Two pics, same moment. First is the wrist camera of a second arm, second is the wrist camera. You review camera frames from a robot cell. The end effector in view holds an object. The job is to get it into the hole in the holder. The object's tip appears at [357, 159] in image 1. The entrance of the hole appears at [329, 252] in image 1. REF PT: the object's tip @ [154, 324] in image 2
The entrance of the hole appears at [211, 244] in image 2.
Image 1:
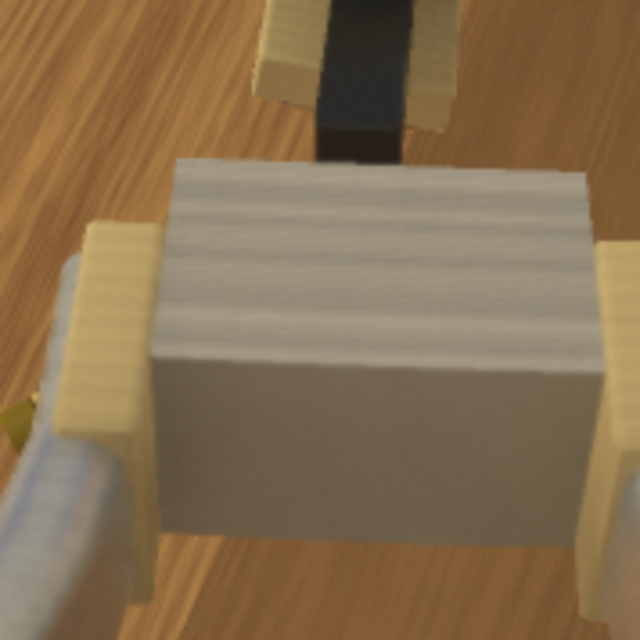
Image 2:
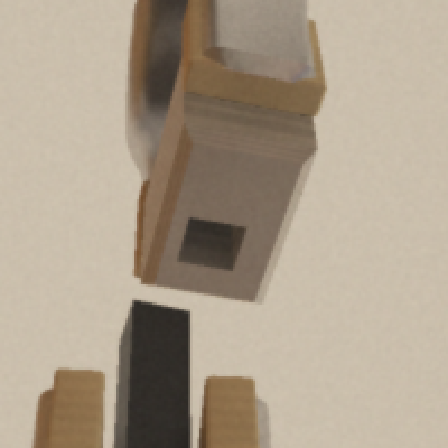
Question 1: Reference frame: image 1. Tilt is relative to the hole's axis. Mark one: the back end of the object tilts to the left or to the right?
right
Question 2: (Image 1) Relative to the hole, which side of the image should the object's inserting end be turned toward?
Right
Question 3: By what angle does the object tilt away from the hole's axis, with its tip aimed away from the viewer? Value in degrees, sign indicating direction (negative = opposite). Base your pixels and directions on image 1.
0
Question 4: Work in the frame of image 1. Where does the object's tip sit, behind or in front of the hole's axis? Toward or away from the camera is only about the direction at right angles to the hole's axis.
Behind
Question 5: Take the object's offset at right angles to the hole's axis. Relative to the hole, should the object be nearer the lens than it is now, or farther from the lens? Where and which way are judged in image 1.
Nearer
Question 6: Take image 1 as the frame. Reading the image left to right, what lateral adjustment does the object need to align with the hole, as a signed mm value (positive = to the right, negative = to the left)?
-2.0 mm
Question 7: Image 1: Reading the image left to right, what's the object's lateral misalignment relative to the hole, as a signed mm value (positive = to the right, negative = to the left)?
+2.0 mm
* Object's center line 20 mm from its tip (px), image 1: [371, 26]
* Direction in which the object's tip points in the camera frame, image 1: [-0.07, 0.60, -0.80]
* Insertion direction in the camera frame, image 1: [-0.02, 0.60, -0.80]
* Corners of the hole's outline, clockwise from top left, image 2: [189, 217], [247, 227], [232, 271], [176, 261]
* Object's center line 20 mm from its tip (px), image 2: [151, 432]
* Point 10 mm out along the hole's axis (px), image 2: [212, 289]
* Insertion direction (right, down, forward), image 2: [0.03, -0.64, 0.77]
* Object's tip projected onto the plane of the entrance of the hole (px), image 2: [158, 224]
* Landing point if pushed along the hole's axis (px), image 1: [352, 327]
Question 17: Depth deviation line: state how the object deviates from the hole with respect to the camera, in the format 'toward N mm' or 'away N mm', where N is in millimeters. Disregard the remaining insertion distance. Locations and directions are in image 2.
toward 3.8 mm
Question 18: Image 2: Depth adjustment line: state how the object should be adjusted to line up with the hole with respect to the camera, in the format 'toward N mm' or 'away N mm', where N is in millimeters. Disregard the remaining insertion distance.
away 3.8 mm
